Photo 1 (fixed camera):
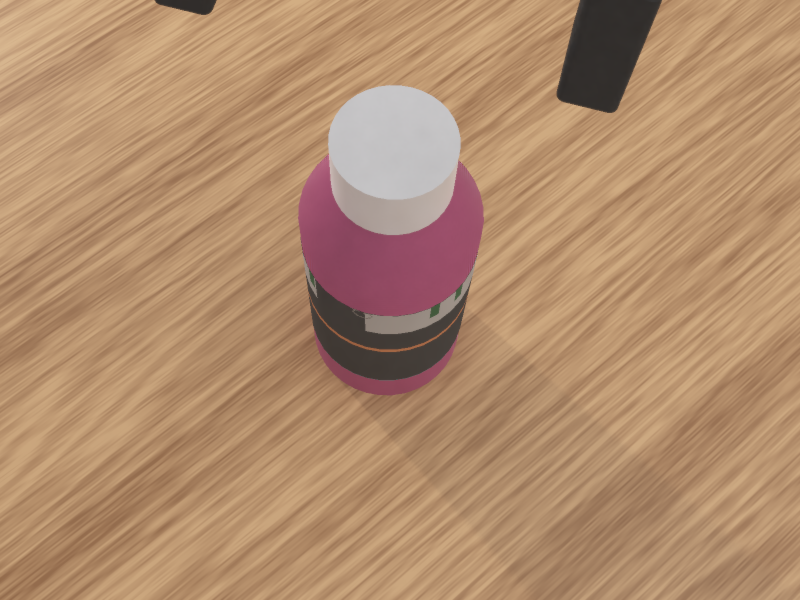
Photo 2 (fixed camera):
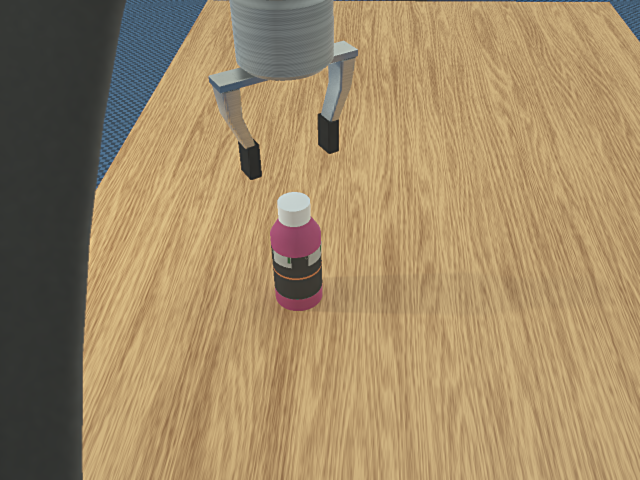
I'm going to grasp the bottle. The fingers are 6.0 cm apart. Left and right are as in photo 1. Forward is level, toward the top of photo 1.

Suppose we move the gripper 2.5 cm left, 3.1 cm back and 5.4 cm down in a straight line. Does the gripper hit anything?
No.
